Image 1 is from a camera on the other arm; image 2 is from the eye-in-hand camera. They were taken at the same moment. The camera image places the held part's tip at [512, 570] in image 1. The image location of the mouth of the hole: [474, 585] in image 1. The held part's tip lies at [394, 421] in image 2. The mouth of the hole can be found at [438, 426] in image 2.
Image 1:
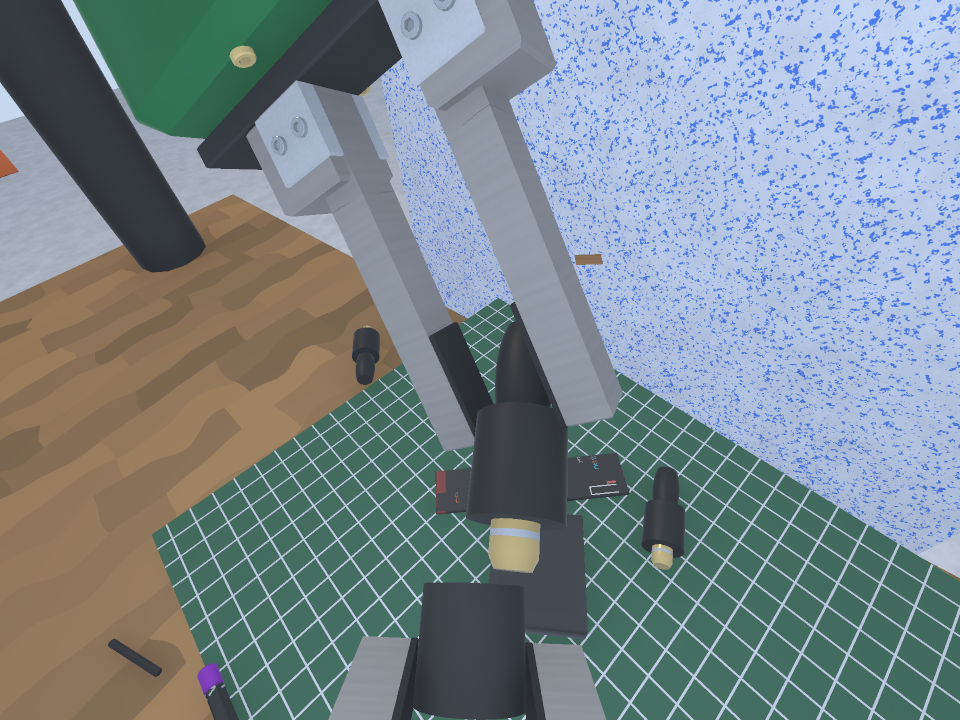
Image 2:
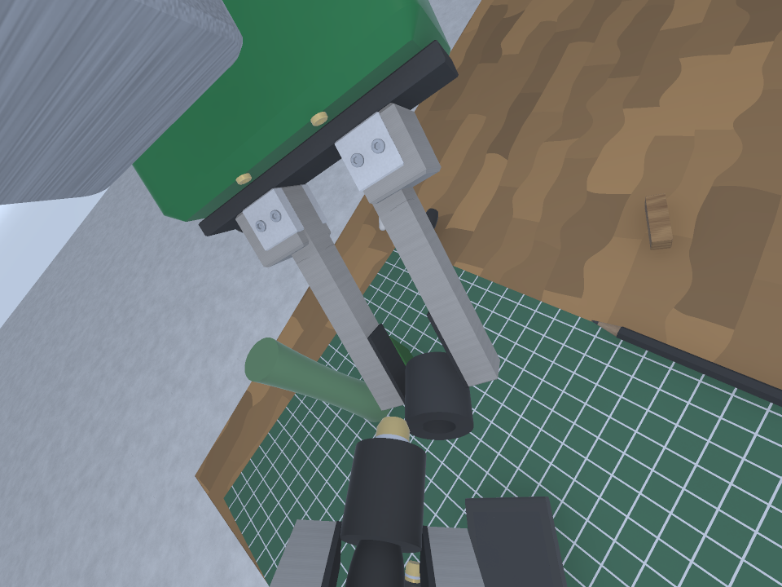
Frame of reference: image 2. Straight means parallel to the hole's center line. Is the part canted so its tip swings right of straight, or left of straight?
Right
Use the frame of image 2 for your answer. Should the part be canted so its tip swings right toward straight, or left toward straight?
Left
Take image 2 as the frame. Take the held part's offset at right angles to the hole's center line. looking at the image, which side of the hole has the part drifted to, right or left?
left
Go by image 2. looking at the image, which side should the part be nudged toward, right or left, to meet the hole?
right
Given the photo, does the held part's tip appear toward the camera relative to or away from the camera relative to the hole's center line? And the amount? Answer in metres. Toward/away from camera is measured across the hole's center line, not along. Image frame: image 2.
Toward, 0.010 m
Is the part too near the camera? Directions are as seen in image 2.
Yes
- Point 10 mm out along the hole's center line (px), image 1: [475, 542]
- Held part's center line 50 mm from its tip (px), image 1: [525, 366]
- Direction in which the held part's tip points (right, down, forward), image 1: [-0.10, 0.89, -0.45]
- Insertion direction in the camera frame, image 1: [-0.04, 0.87, -0.49]
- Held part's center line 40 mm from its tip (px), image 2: [377, 567]
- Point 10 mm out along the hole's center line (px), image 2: [440, 455]
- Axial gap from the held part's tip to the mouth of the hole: 0.002 m
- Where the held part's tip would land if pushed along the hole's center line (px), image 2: [394, 414]
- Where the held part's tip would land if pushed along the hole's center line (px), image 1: [512, 583]
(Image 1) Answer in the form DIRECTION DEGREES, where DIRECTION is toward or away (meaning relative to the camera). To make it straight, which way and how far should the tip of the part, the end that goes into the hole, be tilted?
toward 2.3
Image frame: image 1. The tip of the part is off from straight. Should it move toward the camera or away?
toward
